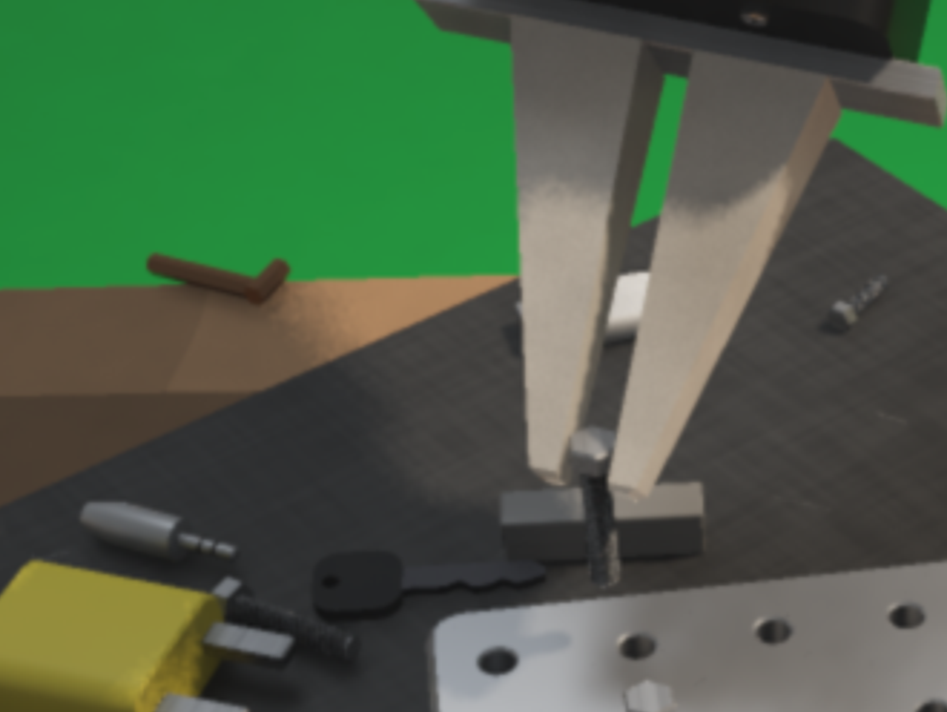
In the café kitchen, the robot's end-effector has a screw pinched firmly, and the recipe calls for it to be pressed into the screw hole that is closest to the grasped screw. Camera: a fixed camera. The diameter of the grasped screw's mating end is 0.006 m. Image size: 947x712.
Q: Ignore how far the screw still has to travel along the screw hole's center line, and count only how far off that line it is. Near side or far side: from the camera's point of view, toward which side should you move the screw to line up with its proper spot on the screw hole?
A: Near side
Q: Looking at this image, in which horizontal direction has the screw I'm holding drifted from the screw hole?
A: To the left.
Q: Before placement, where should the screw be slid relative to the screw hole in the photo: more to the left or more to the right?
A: It should be slid more to the right.
